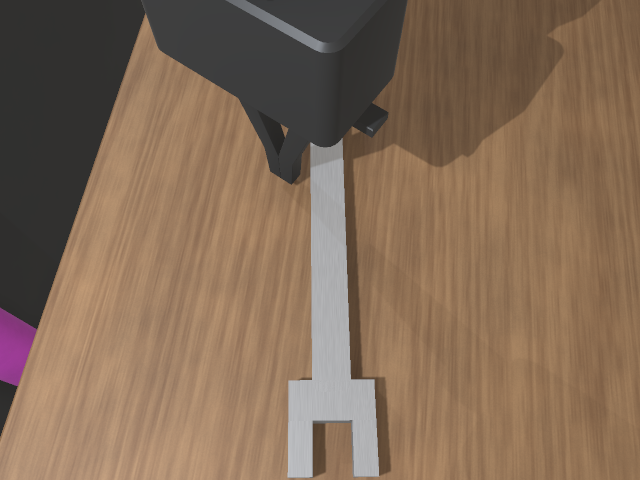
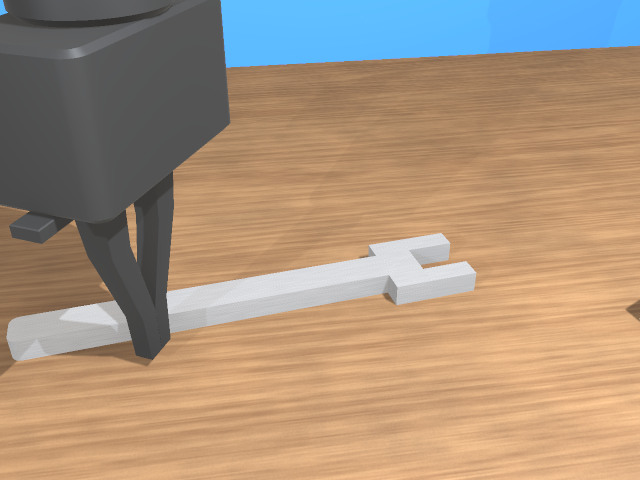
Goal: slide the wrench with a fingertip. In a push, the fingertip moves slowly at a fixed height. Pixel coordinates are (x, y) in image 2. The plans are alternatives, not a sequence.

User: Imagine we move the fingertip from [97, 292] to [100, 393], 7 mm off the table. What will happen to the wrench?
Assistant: It slides, and turns counterclockwise by about 25° (seen from above).

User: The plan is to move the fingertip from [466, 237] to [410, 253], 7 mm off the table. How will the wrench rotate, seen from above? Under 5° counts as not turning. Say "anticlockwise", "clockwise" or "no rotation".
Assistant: no rotation

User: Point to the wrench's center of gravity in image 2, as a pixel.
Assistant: [271, 293]
